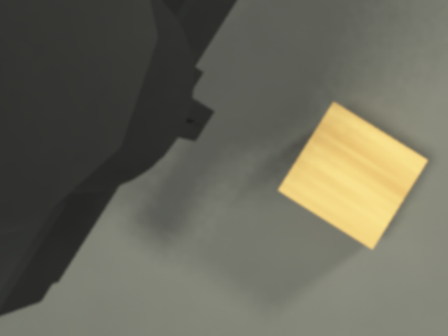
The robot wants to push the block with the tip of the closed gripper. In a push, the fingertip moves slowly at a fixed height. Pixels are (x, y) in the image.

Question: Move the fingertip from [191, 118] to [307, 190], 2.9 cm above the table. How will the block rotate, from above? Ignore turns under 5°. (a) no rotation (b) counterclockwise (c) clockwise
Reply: b
